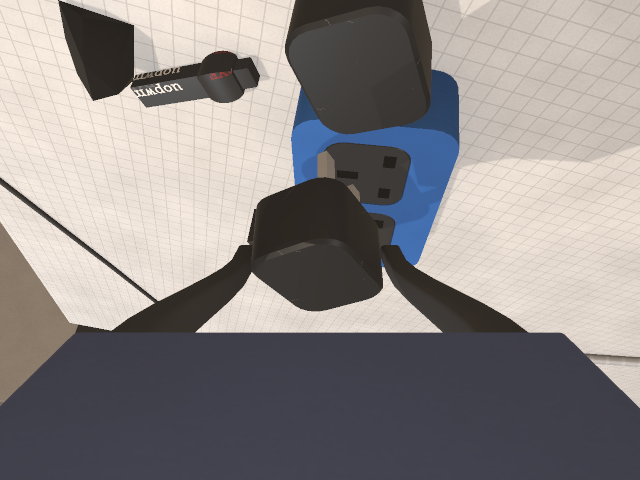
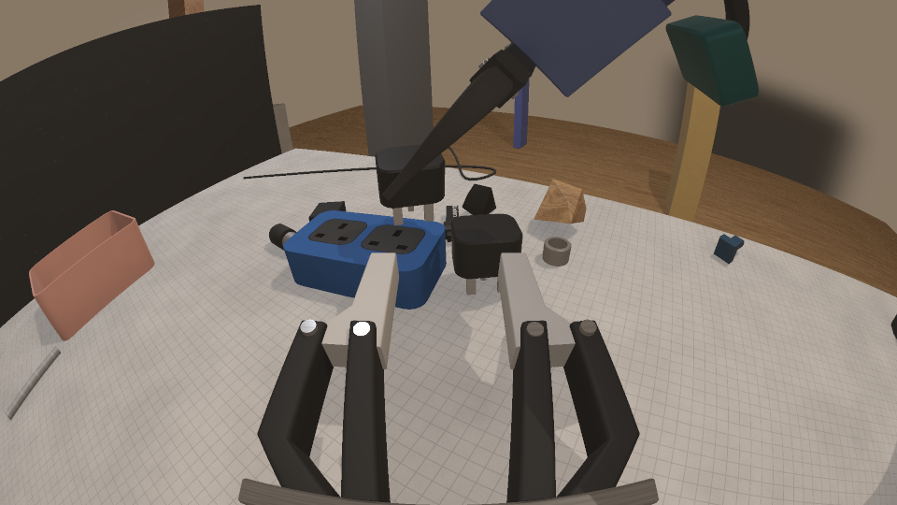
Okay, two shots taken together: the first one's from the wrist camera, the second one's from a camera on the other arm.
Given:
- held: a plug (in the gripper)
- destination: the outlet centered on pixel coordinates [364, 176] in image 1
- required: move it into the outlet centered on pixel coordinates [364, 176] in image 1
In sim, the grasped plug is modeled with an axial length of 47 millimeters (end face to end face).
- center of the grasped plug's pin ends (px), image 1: (319, 181)
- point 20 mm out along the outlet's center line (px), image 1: (360, 215)
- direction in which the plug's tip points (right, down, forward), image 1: [0.00, -0.83, 0.56]
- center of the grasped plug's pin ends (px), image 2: (411, 214)
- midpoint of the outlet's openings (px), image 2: (393, 238)
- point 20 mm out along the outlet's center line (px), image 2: (390, 213)
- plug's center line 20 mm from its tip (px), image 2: (410, 191)
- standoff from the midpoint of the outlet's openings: 10.8 mm
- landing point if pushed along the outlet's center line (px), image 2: (413, 227)
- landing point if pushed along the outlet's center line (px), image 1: (322, 160)

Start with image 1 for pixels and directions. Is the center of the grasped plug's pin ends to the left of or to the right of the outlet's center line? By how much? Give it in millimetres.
18.8 mm left

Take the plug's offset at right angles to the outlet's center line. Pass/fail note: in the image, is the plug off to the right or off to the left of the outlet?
Off to the left

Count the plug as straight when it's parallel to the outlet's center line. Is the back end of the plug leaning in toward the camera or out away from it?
toward

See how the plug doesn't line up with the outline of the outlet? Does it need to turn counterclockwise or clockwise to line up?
clockwise

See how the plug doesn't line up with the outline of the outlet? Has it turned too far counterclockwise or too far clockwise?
counterclockwise

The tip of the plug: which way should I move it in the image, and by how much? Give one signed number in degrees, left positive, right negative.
-7°

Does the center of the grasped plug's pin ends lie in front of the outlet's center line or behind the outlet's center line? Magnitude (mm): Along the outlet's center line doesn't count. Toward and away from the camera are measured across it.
7.2 mm in front

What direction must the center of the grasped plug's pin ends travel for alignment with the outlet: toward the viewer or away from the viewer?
away

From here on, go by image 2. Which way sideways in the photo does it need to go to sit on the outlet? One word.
left

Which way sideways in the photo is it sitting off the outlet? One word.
right
